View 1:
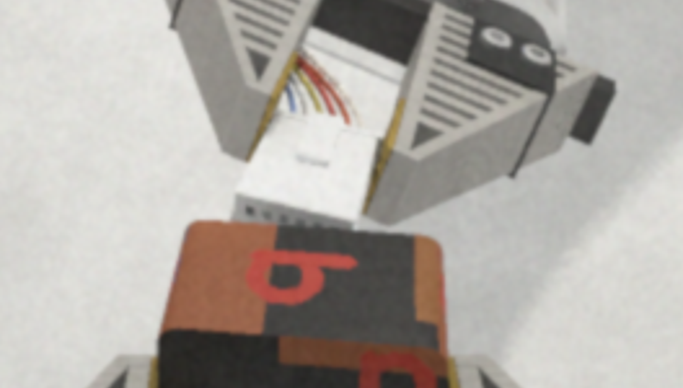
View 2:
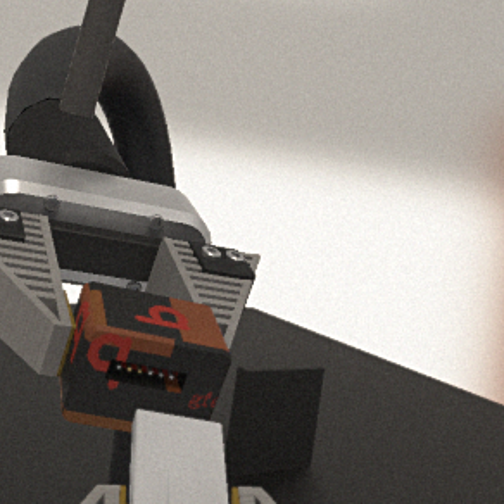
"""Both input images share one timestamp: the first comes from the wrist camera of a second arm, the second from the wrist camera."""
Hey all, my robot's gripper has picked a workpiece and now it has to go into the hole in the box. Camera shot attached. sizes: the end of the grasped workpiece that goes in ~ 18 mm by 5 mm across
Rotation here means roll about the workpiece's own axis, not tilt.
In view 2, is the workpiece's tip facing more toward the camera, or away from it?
away
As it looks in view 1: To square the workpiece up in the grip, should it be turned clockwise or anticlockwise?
clockwise
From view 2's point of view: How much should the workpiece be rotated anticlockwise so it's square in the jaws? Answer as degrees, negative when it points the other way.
12.0
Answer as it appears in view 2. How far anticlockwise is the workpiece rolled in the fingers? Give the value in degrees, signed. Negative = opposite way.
-12.0
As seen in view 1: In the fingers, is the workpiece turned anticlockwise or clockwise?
anticlockwise
